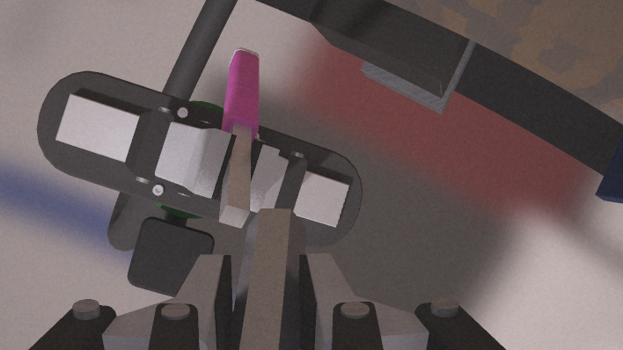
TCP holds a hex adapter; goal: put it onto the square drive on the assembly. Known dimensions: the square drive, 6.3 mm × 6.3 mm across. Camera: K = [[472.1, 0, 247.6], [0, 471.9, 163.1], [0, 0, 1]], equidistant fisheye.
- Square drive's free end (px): (234, 216)
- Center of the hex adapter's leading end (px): (276, 226)
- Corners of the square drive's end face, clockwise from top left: (226, 204), (250, 211), (241, 228), (218, 221)
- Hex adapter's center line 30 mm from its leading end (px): (265, 327)
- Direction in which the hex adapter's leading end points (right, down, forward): [0.12, -0.62, 0.78]
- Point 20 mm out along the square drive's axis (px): (230, 277)
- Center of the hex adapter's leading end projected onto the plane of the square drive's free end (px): (276, 221)
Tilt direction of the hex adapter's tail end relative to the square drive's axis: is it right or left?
Left
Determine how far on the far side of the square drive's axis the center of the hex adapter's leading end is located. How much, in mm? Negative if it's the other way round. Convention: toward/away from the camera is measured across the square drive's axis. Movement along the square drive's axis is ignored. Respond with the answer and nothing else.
1.2
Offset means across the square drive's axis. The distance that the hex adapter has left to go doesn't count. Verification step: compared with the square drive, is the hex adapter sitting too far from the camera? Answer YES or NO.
YES
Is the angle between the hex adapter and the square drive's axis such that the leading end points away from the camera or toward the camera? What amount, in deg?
Toward, 2°
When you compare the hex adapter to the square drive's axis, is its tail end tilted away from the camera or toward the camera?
Away
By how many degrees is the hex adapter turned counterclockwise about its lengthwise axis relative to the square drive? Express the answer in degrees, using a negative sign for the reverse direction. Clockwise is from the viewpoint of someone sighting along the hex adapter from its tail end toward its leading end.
-4
